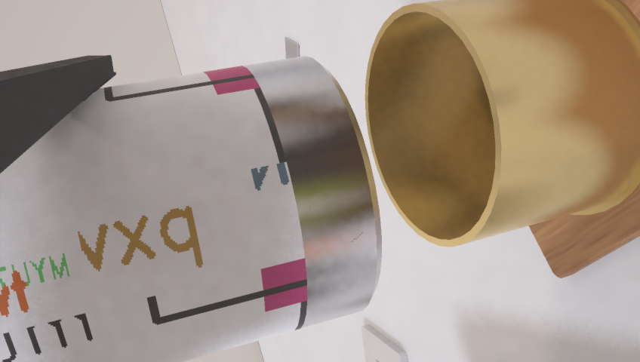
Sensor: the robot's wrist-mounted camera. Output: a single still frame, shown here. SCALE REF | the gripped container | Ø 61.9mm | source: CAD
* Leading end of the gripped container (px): (332, 183)
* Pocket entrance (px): (421, 128)
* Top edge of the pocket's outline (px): (398, 17)
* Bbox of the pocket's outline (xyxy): [368, 12, 495, 239]
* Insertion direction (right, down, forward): [0.91, -0.20, 0.36]
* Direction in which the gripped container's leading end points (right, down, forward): [0.94, -0.20, 0.27]
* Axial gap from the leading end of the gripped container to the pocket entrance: 36.9 mm
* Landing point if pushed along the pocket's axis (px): (459, 155)
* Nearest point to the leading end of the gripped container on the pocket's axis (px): (302, 152)
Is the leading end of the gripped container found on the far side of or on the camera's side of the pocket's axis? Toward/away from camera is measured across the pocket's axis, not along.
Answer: Camera's side
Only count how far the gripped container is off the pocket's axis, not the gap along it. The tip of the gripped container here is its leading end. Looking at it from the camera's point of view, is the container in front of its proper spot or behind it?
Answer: front
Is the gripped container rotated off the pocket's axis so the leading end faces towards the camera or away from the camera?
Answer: Towards
